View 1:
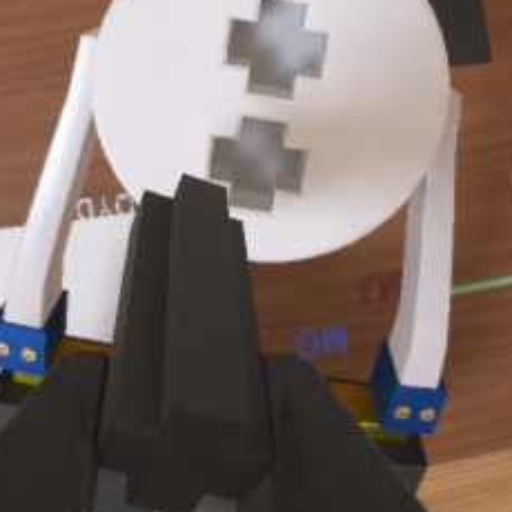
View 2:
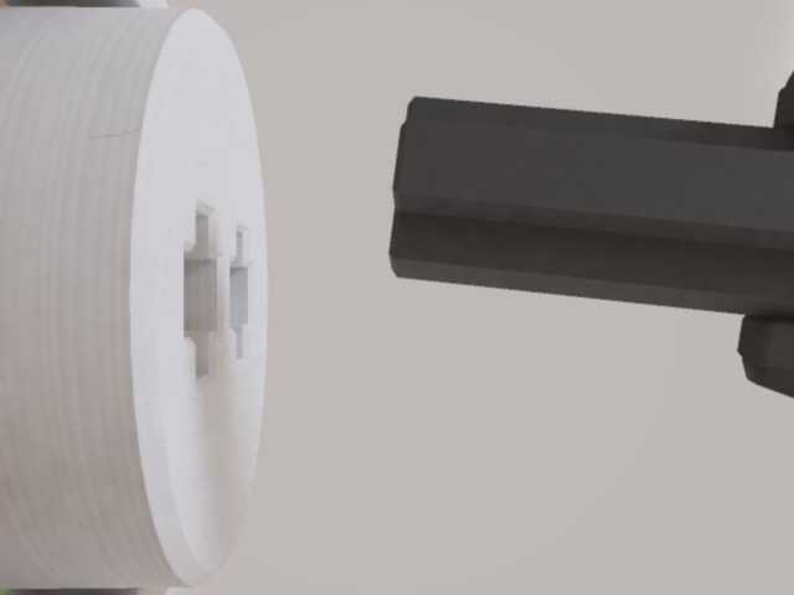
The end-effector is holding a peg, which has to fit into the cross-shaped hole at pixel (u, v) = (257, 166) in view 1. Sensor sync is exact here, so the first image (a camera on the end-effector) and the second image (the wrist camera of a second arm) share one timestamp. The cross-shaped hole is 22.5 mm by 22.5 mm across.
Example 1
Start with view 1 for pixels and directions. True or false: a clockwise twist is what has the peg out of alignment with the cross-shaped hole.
True

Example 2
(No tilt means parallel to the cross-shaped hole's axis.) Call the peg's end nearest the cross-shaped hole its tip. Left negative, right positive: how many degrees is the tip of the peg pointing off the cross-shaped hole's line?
-6.2°

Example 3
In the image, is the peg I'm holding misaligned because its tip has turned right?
No

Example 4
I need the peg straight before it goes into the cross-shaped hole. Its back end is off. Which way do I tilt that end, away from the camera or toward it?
Toward the camera.

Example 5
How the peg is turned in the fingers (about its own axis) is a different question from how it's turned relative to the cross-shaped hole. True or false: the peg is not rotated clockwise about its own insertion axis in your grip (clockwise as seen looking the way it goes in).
False

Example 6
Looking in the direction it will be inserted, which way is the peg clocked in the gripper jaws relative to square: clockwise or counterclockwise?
Clockwise

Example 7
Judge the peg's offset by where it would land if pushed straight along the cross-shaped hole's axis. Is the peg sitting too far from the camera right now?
Yes

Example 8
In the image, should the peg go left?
No

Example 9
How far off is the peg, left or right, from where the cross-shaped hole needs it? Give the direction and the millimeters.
13.5 mm left

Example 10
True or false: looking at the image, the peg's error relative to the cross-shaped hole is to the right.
False
